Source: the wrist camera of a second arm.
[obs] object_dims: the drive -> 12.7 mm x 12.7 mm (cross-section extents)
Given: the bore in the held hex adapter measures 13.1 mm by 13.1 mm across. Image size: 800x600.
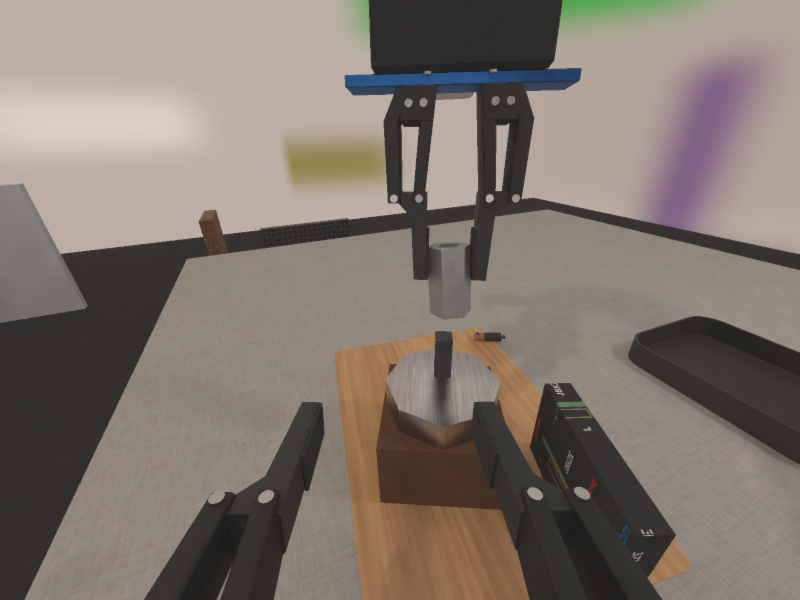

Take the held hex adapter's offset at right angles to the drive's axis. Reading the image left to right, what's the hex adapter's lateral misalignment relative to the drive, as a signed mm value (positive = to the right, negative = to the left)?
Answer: +3.9 mm
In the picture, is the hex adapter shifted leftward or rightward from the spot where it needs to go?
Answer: It's shifted rightward.
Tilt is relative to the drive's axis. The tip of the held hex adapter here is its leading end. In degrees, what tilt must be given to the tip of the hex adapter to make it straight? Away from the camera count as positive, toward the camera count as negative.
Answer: +7°
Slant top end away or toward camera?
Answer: toward
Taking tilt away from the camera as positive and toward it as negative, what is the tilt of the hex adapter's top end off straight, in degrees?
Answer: +7°
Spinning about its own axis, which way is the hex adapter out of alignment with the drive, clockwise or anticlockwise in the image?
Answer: It's out clockwise.
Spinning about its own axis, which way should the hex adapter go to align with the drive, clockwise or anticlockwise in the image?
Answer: It should go anticlockwise.
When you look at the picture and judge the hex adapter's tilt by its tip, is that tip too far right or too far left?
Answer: The tip is too far right.
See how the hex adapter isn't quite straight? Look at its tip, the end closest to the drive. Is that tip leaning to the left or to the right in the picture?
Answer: Right
